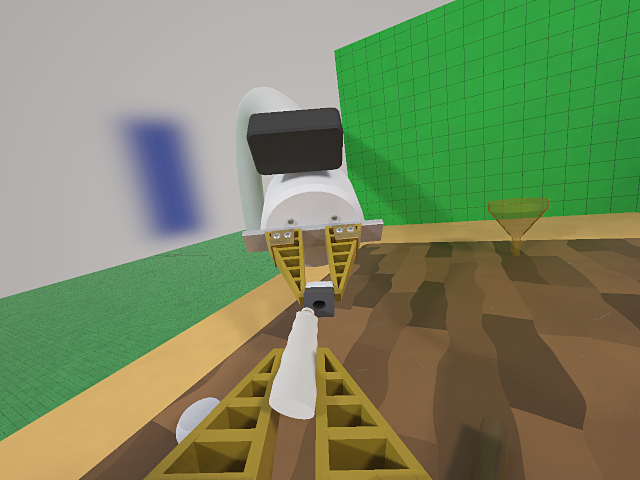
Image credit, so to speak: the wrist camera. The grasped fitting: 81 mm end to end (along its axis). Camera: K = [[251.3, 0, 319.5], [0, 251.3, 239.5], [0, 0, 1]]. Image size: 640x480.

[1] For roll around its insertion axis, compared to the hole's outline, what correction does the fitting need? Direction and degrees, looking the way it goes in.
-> Counterclockwise 20°
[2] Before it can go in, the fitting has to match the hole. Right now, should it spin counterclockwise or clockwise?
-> counterclockwise
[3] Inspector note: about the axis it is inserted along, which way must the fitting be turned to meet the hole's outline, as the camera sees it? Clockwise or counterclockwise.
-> counterclockwise
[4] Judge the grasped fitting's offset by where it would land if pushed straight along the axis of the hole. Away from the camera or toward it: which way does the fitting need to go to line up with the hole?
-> toward
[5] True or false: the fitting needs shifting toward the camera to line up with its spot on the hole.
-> True
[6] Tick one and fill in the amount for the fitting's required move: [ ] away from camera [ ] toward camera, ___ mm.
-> Toward camera, 3 mm
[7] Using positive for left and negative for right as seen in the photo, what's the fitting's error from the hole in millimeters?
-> +6 mm
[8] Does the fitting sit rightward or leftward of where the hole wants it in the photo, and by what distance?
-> Leftward, 6 mm
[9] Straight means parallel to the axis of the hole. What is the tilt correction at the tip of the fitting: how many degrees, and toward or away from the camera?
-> 7° toward the camera
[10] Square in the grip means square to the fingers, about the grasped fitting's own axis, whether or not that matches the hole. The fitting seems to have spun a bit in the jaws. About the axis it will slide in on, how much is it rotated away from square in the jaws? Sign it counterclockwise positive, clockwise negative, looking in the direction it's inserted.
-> -18°
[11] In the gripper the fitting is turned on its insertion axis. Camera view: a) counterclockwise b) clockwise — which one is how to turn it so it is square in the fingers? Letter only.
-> a
